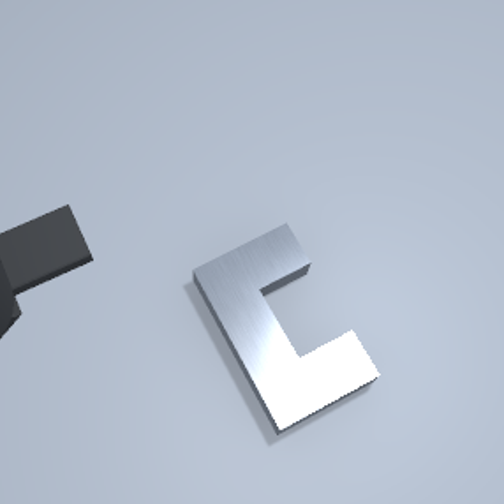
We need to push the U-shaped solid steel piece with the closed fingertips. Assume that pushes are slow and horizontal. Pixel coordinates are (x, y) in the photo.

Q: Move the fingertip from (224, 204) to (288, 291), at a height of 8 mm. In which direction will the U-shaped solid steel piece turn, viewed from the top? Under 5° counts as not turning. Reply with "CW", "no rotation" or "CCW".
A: CW
